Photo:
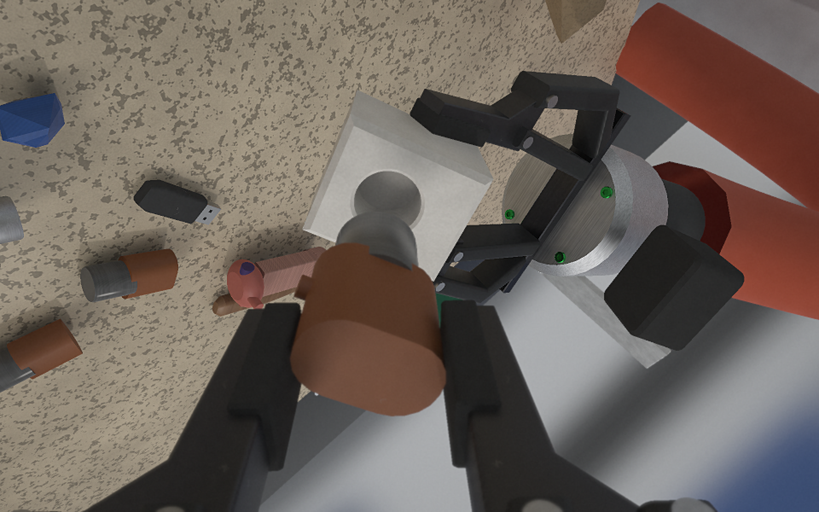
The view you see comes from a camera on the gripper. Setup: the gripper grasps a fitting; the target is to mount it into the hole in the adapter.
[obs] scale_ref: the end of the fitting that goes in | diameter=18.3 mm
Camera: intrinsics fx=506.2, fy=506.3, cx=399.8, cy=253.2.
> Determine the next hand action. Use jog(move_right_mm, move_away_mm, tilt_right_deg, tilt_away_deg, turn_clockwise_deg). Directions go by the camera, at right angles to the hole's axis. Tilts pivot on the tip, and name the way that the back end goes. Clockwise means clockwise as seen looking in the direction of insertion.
jog(2.4, 0.8, 0, 0, 0)
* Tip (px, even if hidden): (376, 246)
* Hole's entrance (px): (387, 204)
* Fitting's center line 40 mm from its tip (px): (369, 366)
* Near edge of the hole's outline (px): (388, 172)
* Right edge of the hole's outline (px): (421, 205)
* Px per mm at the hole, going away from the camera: 3.4
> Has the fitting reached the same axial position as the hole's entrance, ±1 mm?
No
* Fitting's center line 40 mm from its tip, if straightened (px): (369, 366)
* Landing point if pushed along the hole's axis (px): (378, 201)
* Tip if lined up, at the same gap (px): (386, 249)
